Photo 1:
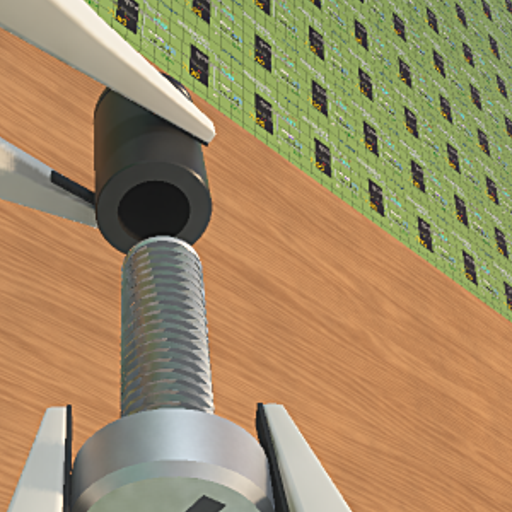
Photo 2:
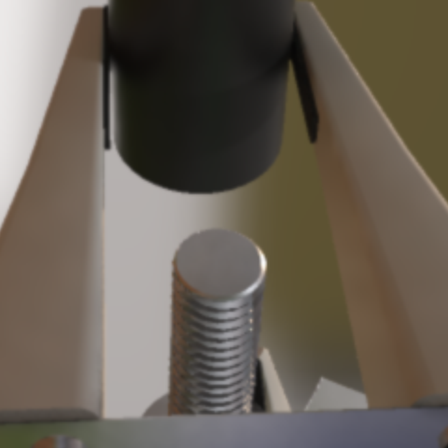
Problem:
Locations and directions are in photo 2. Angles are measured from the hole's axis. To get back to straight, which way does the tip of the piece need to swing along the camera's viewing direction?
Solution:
Toward the camera

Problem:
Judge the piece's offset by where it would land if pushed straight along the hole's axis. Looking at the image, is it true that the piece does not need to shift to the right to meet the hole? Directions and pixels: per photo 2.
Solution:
Yes

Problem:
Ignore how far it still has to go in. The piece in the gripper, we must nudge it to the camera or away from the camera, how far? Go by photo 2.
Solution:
Away from the camera, 2 mm.
